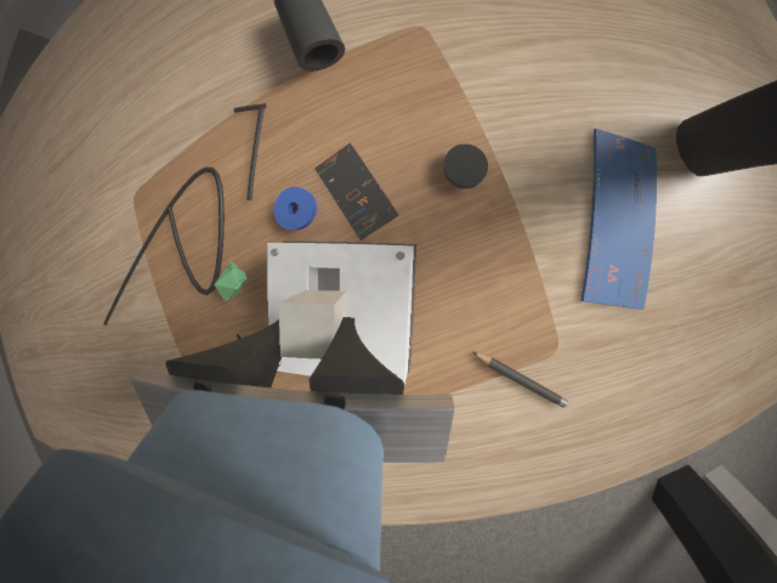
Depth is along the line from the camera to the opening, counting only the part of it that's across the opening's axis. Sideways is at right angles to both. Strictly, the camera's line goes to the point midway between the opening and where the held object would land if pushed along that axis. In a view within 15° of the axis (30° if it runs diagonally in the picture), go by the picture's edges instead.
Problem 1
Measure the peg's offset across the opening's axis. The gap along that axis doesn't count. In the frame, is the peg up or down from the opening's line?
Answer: It's down from the line in the frame.
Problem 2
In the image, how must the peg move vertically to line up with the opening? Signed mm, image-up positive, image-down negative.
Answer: +13.1 mm
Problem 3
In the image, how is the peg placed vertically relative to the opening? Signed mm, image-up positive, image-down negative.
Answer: -13.1 mm
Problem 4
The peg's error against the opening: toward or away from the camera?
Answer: Toward
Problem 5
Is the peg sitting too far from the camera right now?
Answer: No
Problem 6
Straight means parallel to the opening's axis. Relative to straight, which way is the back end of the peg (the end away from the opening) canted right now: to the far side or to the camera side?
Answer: Camera side
